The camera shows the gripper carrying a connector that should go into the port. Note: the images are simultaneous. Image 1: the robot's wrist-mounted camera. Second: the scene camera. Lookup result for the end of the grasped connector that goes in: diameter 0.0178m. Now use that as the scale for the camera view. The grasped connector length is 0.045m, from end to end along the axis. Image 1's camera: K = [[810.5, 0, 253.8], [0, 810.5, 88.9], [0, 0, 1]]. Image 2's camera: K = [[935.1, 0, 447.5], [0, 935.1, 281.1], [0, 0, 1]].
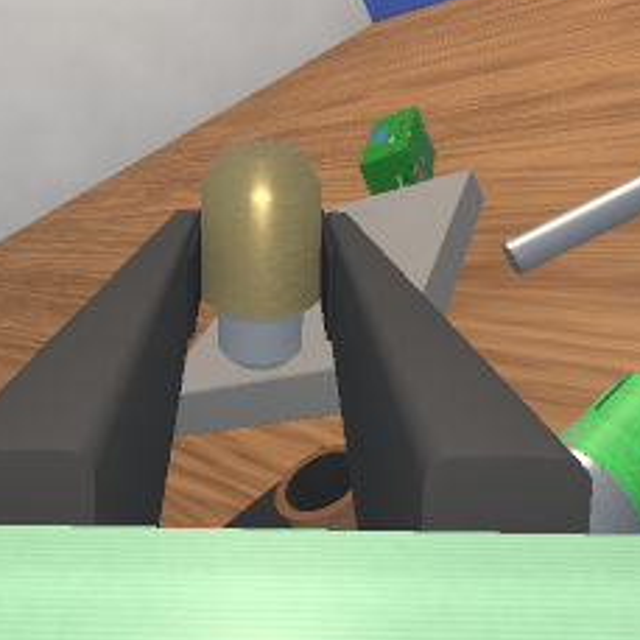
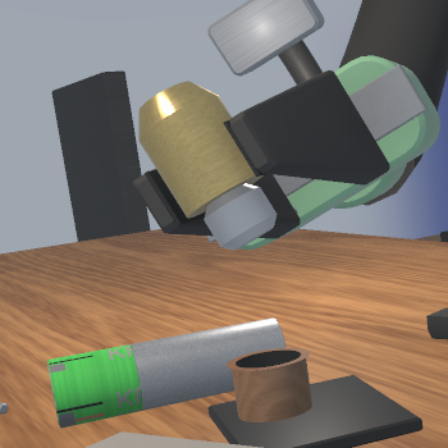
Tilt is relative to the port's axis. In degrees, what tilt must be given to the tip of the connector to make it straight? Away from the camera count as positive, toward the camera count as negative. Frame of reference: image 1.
-6°
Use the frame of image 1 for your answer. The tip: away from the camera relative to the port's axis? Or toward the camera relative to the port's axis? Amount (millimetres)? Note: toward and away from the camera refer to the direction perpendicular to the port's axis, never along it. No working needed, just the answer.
toward, 3 mm
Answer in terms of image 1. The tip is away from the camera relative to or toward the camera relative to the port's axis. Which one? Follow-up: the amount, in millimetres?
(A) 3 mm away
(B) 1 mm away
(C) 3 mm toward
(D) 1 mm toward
C
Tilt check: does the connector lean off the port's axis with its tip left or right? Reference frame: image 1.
left
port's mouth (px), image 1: x=322, y=480
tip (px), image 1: x=259, y=355
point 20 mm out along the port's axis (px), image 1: x=285, y=403
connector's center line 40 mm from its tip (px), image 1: x=261, y=172
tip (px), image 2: x=254, y=238
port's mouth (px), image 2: x=268, y=358
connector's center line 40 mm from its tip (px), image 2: x=175, y=112
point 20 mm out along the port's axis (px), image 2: x=258, y=289
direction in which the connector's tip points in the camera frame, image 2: [0.51, 0.85, 0.10]
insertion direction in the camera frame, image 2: [0.10, 0.98, 0.17]
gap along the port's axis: 34 mm
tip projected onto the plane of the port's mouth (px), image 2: x=270, y=356
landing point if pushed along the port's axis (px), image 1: x=324, y=488
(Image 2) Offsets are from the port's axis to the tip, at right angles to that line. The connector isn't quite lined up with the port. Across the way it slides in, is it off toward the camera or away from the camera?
away
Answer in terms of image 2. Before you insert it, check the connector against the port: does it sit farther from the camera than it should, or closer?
Farther
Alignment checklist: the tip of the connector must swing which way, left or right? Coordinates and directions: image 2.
left
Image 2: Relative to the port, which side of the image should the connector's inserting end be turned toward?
Left
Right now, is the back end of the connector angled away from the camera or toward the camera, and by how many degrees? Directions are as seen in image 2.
Away from the camera, 9 degrees
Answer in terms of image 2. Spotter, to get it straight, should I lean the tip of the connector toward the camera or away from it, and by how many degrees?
Away from the camera, 9°
